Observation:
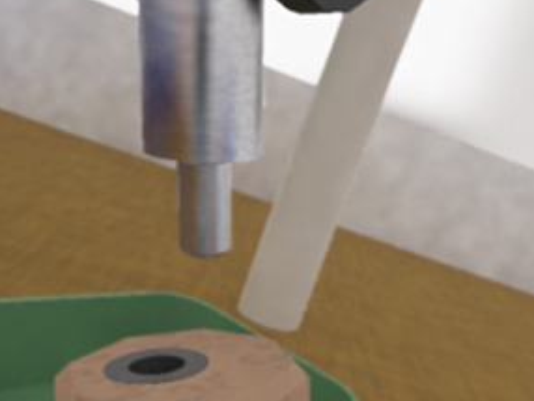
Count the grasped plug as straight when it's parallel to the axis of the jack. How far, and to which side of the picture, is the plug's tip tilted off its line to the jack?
3° to the left
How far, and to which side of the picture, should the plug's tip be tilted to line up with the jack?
3° to the right
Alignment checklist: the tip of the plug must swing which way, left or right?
right
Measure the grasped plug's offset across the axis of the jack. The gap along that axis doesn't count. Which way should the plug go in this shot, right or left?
It should go left.
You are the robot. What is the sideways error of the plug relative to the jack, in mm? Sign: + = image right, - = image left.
+6 mm
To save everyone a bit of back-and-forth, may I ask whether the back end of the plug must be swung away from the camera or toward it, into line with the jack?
Away
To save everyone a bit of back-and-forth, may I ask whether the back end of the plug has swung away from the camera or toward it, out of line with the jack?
Toward
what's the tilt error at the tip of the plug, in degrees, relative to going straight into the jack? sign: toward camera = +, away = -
-6°
